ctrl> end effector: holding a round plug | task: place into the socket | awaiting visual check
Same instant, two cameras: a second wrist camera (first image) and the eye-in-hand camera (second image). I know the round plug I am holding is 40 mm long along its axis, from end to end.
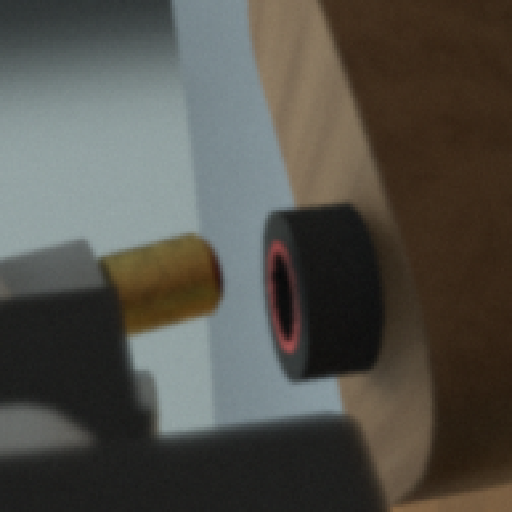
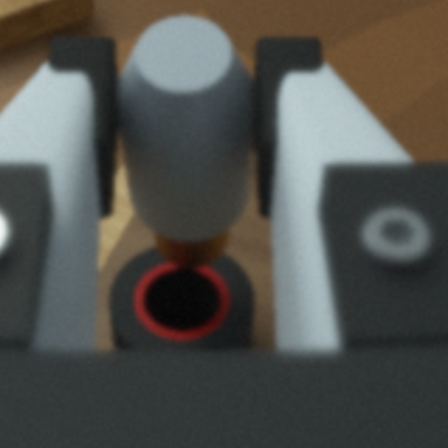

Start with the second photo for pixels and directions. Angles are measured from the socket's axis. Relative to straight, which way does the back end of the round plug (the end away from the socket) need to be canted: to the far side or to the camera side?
Far side

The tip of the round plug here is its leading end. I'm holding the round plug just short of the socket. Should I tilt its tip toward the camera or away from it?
Toward the camera.

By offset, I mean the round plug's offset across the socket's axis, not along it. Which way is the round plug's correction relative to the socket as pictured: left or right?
Left

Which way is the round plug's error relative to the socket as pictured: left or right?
Right

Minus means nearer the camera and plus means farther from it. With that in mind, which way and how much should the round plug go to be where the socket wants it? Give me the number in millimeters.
-4.4 mm

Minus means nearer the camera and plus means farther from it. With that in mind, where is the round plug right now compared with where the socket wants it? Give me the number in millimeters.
+4.4 mm
